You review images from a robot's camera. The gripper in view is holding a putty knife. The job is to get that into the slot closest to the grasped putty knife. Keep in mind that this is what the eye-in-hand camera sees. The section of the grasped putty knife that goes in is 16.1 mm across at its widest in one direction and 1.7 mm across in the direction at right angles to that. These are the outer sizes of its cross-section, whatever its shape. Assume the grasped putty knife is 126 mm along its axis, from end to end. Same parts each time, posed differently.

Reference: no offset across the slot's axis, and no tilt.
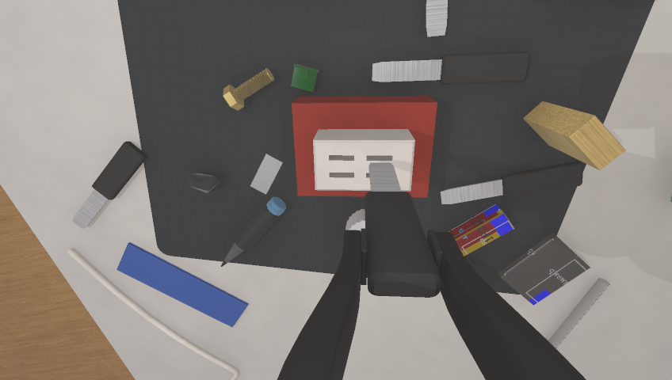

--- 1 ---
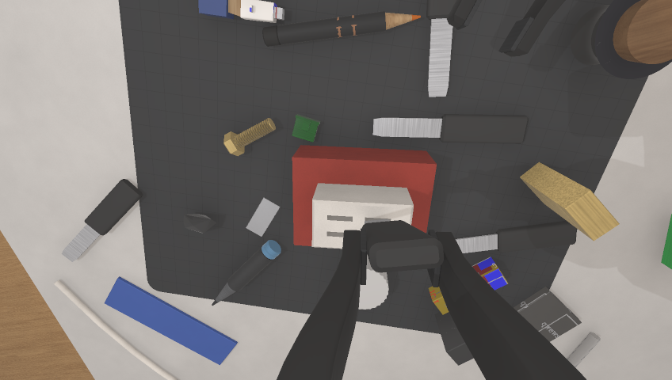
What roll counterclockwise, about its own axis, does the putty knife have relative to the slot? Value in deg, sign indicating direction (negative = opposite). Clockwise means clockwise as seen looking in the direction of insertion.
8.2

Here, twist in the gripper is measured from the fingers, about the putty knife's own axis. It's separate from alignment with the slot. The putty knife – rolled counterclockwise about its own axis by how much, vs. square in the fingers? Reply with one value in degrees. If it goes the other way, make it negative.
5.9

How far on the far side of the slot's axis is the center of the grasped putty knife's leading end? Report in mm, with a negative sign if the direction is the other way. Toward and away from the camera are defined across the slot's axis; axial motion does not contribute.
-1.3

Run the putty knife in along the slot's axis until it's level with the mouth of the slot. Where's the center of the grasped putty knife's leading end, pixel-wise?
(375, 219)

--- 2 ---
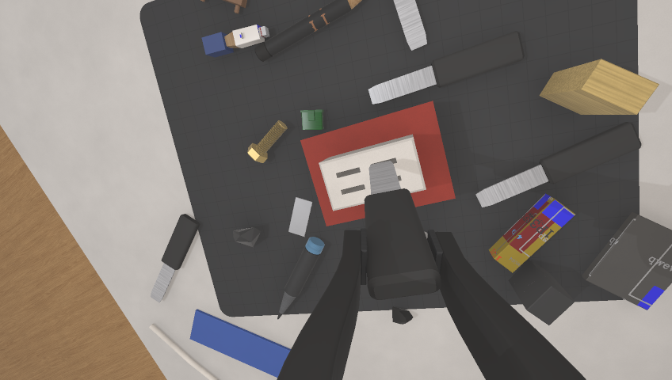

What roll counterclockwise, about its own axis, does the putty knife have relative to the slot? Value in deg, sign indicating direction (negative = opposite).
-4.6

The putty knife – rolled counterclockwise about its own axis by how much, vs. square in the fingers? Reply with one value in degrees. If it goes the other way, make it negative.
12.5

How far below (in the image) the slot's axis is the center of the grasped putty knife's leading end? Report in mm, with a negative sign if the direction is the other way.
-2.1

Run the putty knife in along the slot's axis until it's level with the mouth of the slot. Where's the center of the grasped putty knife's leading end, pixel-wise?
(381, 160)
